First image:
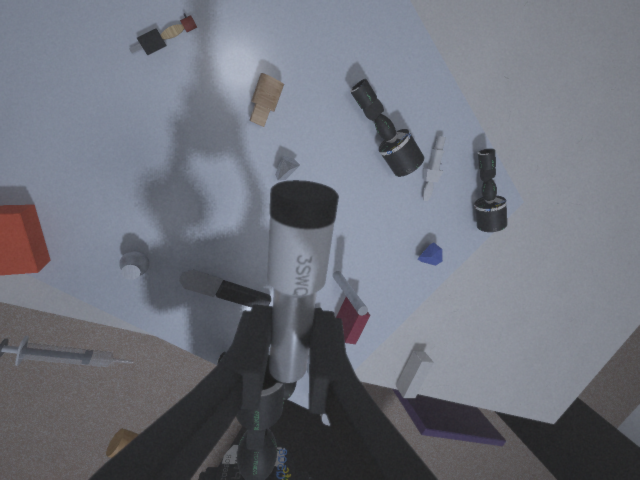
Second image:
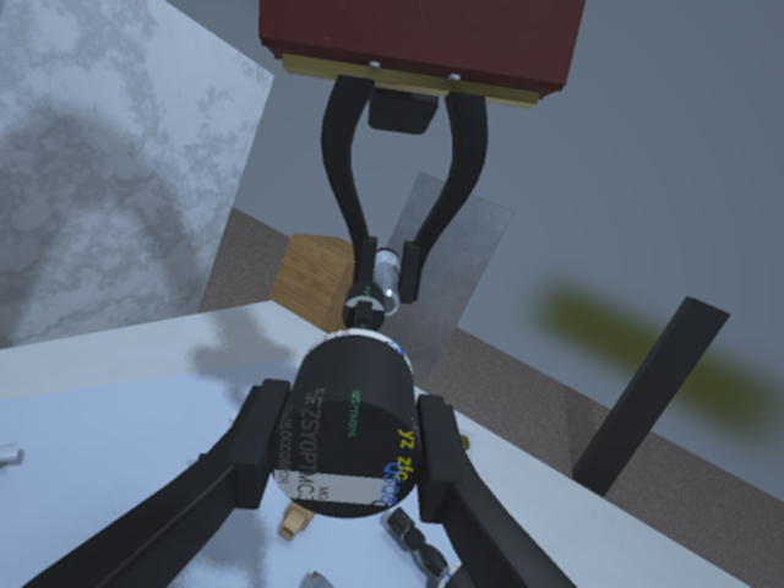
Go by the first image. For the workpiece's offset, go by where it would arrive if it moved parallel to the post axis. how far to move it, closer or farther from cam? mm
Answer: farther, 1 mm
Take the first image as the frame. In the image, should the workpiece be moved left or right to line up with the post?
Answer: Right
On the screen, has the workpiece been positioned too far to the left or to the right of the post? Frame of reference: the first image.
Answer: It has been positioned too far to the left.
